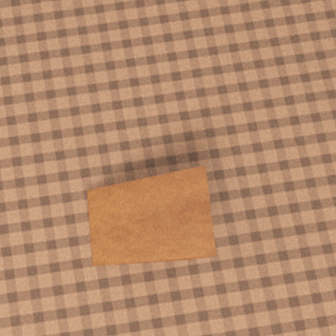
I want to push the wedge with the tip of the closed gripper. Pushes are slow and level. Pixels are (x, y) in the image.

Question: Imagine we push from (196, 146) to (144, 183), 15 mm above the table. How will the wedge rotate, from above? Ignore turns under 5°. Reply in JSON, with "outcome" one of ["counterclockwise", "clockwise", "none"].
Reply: {"outcome": "counterclockwise"}
